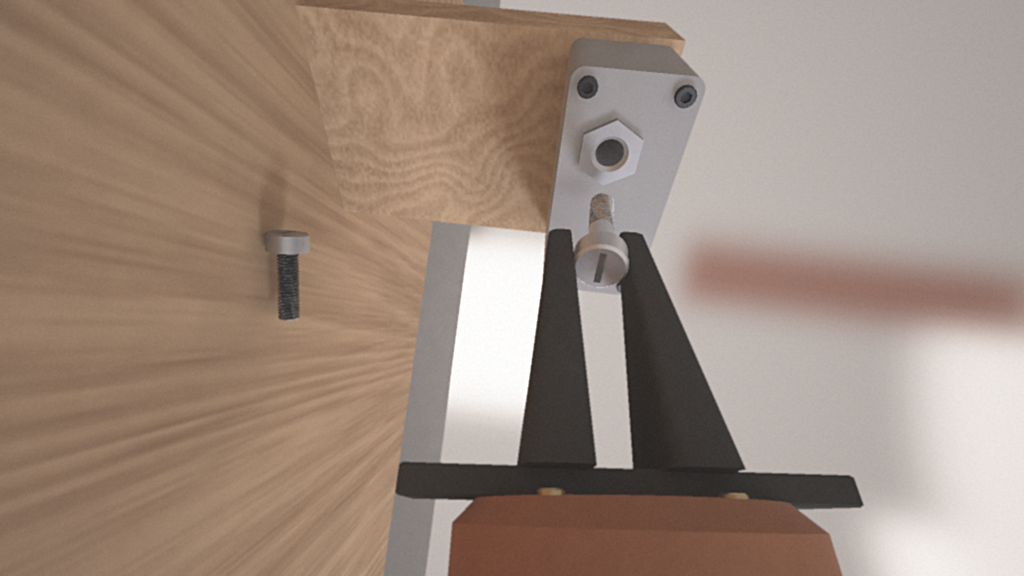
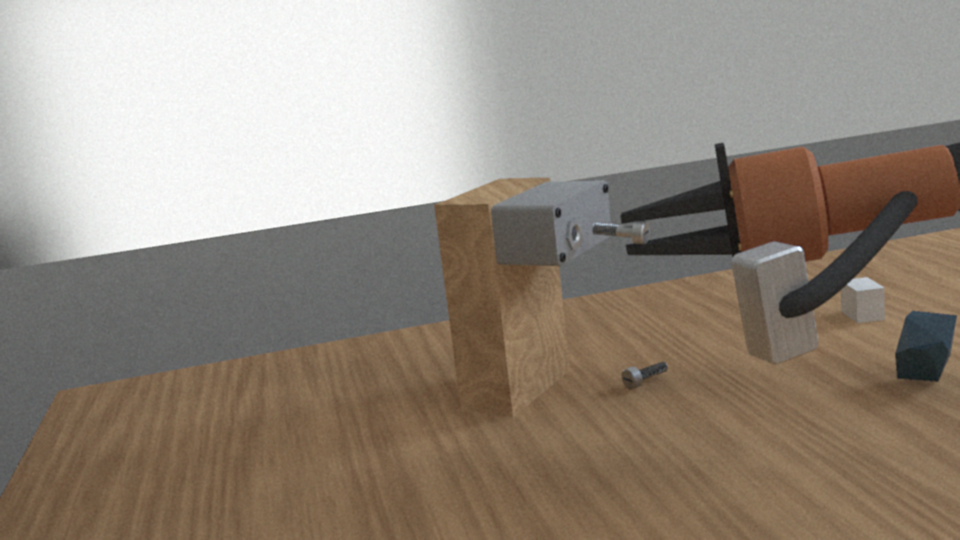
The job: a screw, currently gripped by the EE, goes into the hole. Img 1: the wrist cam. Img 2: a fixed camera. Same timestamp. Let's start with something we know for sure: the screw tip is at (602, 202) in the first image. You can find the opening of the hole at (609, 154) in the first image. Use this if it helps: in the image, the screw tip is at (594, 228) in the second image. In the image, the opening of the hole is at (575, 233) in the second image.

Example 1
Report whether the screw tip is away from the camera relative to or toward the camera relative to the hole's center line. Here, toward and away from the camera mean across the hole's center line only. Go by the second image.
away
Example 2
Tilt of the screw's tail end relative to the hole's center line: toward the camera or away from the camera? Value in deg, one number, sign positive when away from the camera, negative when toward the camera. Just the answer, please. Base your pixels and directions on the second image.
2
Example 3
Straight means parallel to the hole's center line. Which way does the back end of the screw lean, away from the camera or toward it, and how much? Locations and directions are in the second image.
Away from the camera, 2 degrees.
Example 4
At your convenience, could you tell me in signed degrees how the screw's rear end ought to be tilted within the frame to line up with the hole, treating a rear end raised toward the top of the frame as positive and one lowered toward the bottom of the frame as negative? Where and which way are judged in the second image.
+4°
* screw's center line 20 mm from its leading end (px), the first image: (601, 235)
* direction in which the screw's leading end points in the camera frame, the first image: [0.18, -0.65, 0.74]
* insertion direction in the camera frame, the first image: [0.10, -0.65, 0.75]
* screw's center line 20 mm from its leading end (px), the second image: (622, 231)
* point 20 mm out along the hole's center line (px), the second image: (603, 233)
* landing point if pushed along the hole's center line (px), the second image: (584, 228)
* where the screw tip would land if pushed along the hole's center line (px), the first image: (600, 193)
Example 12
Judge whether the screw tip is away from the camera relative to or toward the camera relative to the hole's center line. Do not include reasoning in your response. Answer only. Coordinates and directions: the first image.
away
